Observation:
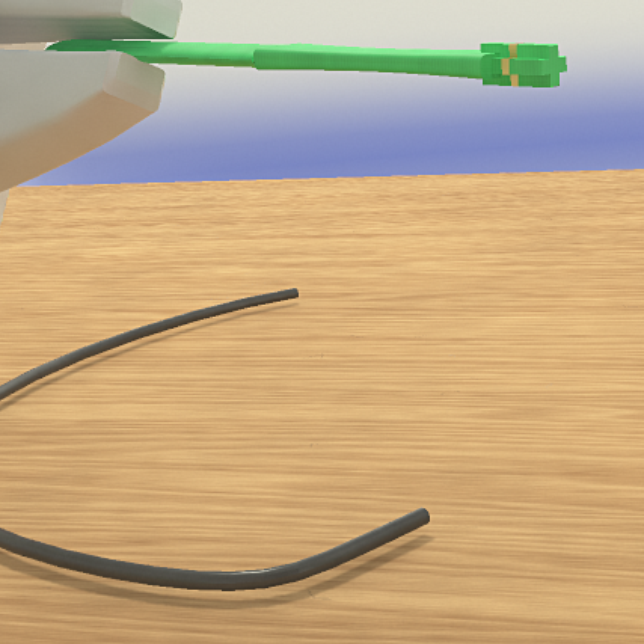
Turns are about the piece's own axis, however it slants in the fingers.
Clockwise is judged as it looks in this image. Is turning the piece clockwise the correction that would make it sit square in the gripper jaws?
yes

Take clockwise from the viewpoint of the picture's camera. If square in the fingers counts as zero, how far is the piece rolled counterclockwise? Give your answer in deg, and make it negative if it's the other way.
24.8
